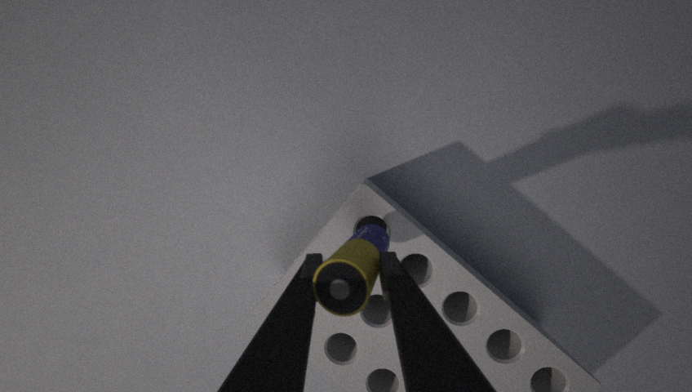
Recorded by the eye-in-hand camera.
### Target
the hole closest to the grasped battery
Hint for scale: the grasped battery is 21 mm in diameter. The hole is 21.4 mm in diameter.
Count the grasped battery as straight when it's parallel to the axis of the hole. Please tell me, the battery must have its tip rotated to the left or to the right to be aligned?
To the left.
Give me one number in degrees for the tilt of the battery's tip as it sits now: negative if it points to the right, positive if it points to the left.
-9°
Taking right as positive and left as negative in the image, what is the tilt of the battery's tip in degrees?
9°
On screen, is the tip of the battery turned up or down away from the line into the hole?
down
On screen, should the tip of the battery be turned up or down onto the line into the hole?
up
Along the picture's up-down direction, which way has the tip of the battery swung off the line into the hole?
Downward
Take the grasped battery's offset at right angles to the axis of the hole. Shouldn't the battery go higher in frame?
Yes
